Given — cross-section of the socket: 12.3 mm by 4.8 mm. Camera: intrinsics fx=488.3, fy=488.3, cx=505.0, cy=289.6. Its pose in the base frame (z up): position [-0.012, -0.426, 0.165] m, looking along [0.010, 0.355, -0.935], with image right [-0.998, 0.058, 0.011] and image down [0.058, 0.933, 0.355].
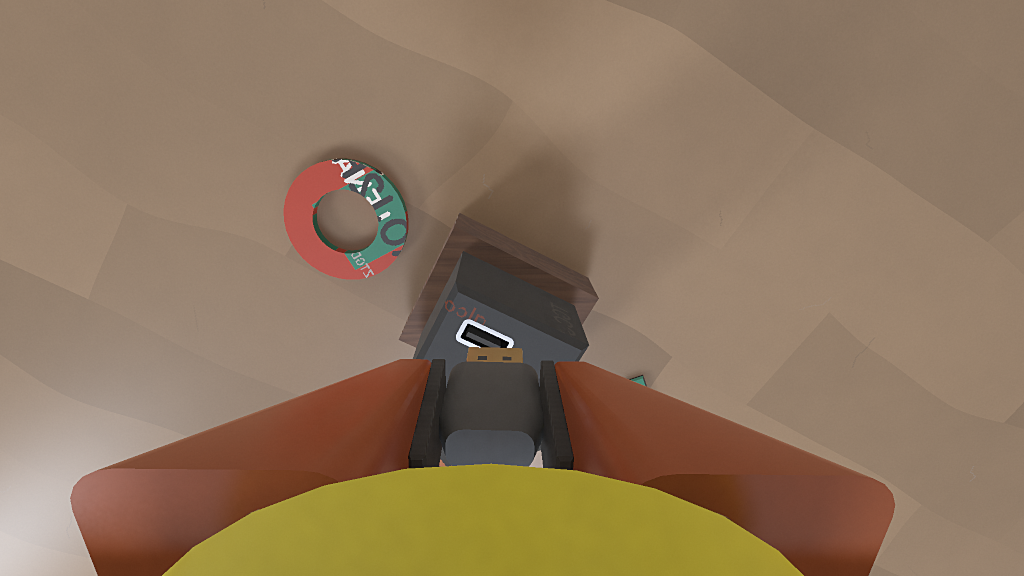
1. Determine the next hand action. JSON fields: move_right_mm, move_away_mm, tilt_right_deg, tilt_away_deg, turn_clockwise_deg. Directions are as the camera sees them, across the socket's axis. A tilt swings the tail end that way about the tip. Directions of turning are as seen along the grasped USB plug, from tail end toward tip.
{"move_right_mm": -2.7, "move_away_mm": 4.8, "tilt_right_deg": 1, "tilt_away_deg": 3, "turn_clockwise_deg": 26}
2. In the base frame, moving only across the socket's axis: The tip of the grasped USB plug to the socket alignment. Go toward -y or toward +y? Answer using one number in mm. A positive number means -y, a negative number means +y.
-5
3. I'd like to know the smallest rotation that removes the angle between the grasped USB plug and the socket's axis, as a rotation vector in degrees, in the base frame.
[-3, -1, 0]
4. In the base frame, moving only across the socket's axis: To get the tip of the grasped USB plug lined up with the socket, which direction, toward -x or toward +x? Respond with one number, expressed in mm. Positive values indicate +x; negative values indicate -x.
3
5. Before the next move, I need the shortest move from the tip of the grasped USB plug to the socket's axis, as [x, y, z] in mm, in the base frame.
[3.2, 4.5, 0.0]
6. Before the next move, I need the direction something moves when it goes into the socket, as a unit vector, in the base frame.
[0.00, 0.00, -1.00]
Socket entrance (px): (484, 340)
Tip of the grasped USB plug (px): (495, 356)
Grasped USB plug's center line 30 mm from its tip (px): (490, 434)
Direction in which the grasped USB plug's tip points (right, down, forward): [0.01, -0.31, 0.95]
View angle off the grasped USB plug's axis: 26 deg
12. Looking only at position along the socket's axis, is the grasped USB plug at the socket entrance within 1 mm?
No
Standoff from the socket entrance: 18 mm
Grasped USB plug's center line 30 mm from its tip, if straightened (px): (493, 442)
